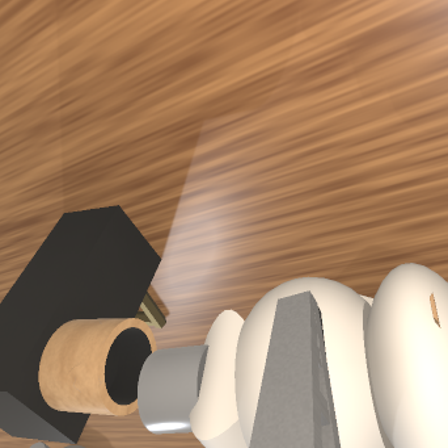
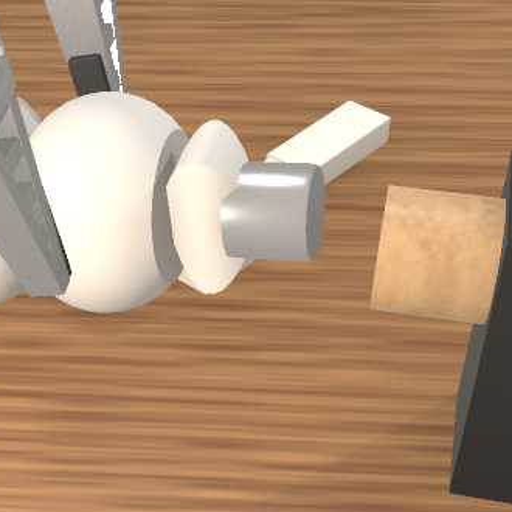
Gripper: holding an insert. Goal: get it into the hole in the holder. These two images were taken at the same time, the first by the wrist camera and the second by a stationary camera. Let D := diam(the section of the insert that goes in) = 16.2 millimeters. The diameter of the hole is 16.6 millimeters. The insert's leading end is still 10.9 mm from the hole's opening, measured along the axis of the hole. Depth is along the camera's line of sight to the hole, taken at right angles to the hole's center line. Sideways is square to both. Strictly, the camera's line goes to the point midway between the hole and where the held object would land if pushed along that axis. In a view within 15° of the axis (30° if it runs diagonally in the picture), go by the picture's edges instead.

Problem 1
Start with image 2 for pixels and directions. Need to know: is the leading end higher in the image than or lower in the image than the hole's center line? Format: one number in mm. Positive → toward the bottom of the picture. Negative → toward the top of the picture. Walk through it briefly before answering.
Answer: Leading end at x=315, y=213, hole at x=379, y=247
Gap along the axis ≈ 10.9 mm
Pushed straight in, it lands at x=383, y=221
Its miss has a component of 26.1 px toward the top of the picture
Scale that way ≈ 6.12 px/mm
Offset = 26.1 / 6.12 = 4.3 mm
Answer: -4.3

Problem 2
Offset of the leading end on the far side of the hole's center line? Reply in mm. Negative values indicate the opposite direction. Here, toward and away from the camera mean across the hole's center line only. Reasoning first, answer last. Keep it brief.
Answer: Image 2: leading end at x=315, y=213, hole at x=379, y=247
Image 1: leading end at x=156, y=390, hole at x=129, y=365
Let g be the gap along the axis, d the offset away from image 2's camera, and s the offset downward in image 2
s ≈ -4.3 mm
In image 2 it looks 11.0 mm out along the axis: 1.0 g - 0.01 d = 11.0
In image 1 it looks 6.5 mm out along the axis: 0.76 g + 0.64 d - 0.1 s = 6.5
Solving: g = 11.0 mm, d = -3.5 mm
Answer: -3.5

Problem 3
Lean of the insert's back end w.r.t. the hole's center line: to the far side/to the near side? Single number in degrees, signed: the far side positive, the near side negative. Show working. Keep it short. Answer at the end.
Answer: Leading end at x=315, y=213
30 mm back along its center line: x=142, y=205
If it were straight, that would be at x=138, y=191
The difference has a component of 4.3 px to the far side
At about 1.08 px/mm, that's 4.3 / 1.08 = 4.0 mm
Its back end leans asin(4.0 / 30) = 8° that way, so its leading end points to the near side
Answer: 8

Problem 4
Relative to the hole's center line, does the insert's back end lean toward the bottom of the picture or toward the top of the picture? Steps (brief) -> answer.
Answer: Leading end at x=315, y=213
30 mm back along its center line: x=142, y=205
If it were straight, that would be at x=138, y=191
The difference has a component of 13.0 px toward the bottom of the picture
At about 5.87 px/mm, that's 13.0 / 5.87 = 2.2 mm
Its back end leans asin(2.2 / 30) = 4° that way, so its leading end points toward the top of the picture
Answer: Down
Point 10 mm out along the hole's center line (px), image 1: x=163, y=366
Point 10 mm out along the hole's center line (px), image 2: x=318, y=239
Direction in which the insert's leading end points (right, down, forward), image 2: [0.93, 0.09, -0.36]
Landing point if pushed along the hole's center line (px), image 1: x=118, y=388
